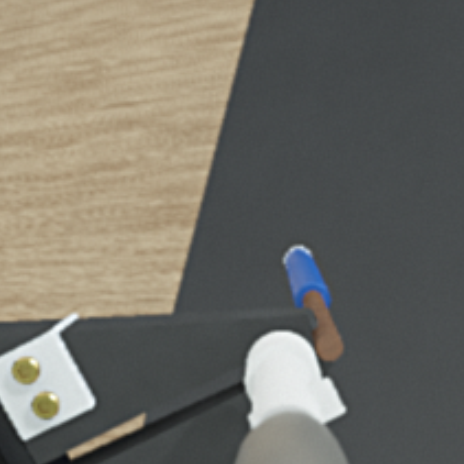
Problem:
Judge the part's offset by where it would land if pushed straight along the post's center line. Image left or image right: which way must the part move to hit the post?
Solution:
Image right
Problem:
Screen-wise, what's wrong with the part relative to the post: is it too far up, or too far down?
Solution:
It's too far down on the screen.
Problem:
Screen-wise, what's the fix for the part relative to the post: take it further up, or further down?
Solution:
Take it further up on the screen.
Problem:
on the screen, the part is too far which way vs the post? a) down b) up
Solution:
a
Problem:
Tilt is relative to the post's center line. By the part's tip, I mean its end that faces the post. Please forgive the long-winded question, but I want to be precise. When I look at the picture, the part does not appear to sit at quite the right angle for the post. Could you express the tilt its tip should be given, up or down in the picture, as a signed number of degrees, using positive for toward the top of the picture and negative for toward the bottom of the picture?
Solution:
+2°
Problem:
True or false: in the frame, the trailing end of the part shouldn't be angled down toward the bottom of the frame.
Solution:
False
